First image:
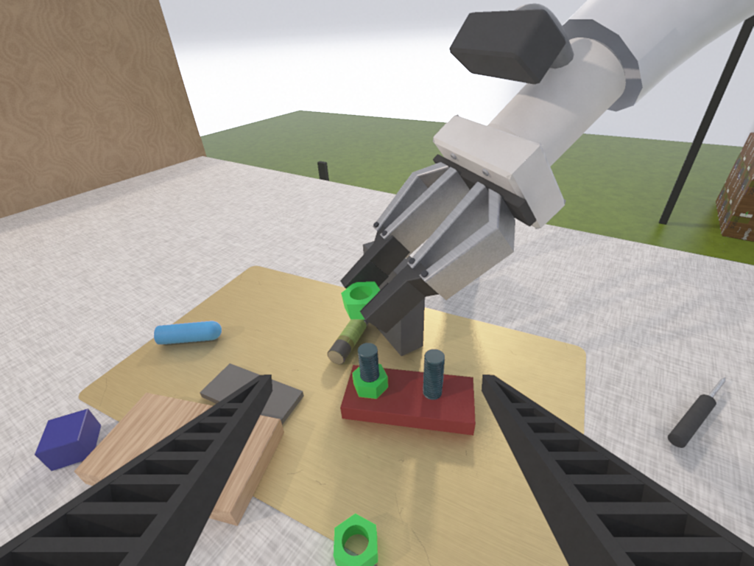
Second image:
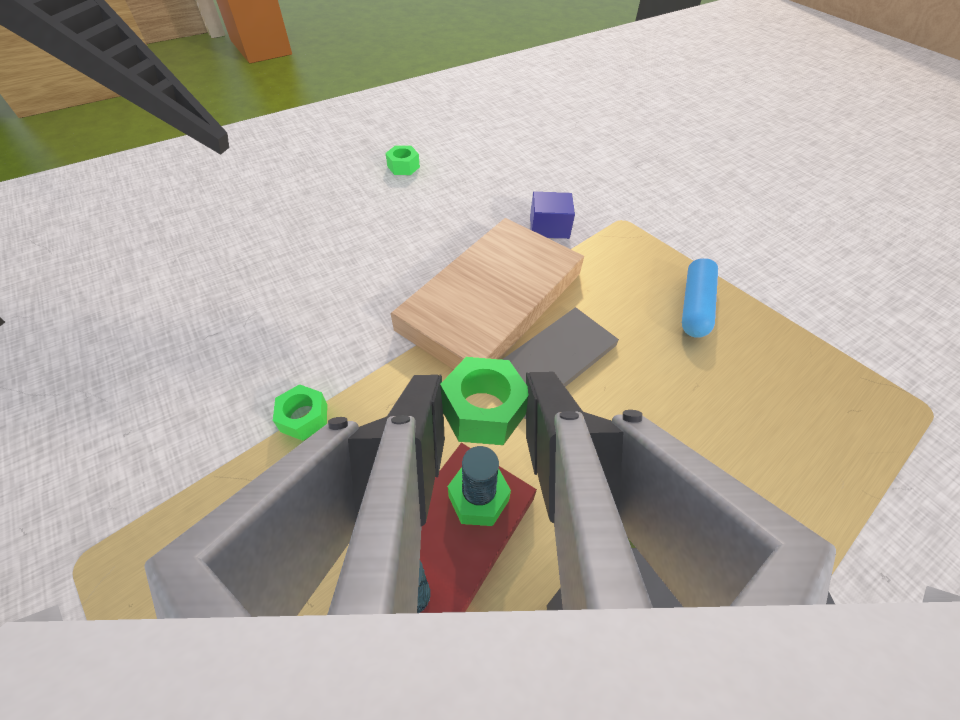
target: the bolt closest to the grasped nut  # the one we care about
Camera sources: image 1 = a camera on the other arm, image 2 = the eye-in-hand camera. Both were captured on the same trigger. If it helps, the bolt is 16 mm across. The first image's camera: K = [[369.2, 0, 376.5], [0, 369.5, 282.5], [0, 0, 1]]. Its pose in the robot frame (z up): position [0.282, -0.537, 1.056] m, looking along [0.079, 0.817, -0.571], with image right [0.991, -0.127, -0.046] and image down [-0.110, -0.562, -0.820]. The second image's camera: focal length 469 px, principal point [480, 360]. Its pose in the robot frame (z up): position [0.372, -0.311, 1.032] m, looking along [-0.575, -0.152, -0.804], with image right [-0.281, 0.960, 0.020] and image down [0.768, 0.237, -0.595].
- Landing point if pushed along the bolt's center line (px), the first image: [367, 349]
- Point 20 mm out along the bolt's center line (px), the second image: [481, 440]
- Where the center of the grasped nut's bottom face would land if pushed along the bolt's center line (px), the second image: [480, 462]
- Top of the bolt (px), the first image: [367, 349]
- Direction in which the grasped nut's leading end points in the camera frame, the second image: [-0.06, 0.66, 0.75]
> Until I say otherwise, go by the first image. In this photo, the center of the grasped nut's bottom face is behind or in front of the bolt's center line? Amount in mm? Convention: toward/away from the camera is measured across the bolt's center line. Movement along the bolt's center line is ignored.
0 mm
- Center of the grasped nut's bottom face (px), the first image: [364, 307]
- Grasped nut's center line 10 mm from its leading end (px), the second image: [485, 394]
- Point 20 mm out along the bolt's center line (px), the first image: [366, 330]
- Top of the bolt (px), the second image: [480, 462]
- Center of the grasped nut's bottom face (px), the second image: [482, 412]
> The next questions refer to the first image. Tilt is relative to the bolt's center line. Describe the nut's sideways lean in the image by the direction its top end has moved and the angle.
Left, 5°
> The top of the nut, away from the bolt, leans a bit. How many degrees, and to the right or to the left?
5° to the left
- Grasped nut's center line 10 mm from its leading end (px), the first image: [361, 296]
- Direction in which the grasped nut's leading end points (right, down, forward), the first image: [0.14, 0.82, 0.56]
